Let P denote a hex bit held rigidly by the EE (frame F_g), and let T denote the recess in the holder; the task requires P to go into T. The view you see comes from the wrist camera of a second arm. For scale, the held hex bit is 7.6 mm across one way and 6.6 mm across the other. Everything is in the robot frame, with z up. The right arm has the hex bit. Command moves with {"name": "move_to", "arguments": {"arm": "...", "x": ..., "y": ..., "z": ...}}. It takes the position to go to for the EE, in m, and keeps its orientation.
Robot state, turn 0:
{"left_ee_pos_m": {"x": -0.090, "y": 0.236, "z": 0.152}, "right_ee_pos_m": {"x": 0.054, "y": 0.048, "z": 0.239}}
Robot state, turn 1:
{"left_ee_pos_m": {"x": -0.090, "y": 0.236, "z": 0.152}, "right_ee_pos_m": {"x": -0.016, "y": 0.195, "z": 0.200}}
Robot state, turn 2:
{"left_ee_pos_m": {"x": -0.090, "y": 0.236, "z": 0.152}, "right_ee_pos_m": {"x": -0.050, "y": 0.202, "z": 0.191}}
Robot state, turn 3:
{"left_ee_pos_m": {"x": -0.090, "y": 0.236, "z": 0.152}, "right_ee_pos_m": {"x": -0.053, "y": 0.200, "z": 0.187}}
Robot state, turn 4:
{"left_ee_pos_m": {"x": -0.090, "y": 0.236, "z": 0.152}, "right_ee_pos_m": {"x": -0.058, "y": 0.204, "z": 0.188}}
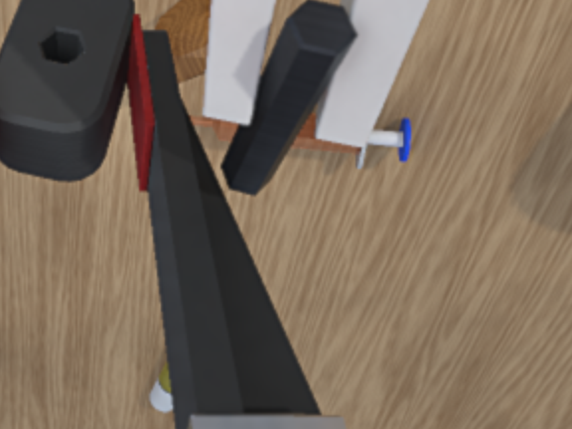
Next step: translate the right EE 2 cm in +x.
{"name": "move_to", "arguments": {"arm": "right", "x": -0.038, "y": 0.204, "z": 0.188}}
